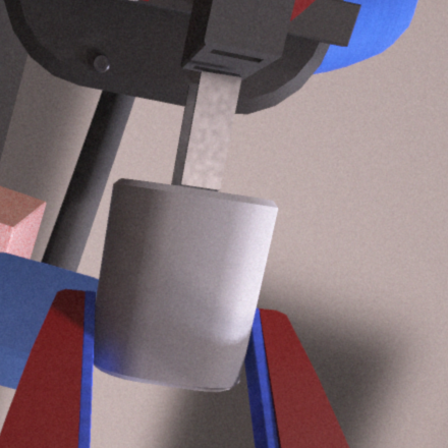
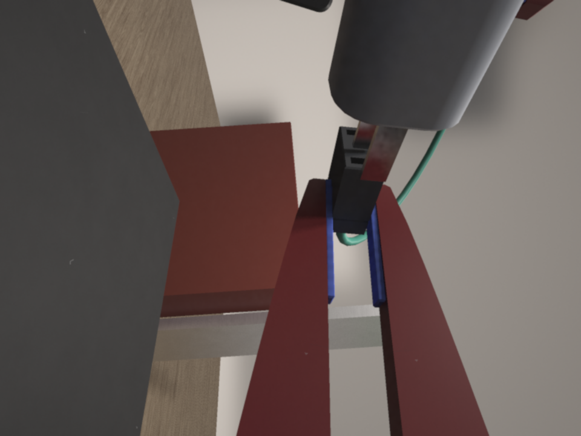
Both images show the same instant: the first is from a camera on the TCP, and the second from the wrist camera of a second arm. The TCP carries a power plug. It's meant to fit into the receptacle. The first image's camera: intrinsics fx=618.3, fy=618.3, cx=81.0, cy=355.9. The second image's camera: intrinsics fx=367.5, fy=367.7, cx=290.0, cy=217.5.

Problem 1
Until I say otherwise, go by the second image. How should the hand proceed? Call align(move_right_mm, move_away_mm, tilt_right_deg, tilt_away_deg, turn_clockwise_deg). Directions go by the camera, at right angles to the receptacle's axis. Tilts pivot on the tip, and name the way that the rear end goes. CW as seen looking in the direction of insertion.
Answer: align(-2.6, 7.7, -2, -1, 2)
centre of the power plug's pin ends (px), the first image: [213, 79]
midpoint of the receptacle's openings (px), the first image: [225, 64]
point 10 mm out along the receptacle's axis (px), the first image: [210, 132]
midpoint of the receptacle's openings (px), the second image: [362, 146]
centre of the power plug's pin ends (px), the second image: [367, 163]
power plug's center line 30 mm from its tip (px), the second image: [411, 40]
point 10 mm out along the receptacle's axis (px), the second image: [371, 113]
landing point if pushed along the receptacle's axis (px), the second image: [366, 165]
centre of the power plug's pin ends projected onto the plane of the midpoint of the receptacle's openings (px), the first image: [215, 73]

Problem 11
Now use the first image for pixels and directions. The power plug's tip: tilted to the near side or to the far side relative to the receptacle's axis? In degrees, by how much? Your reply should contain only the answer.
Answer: 0°

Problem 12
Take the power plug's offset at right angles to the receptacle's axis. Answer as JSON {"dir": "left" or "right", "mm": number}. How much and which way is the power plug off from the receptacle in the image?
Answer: {"dir": "left", "mm": 1.3}
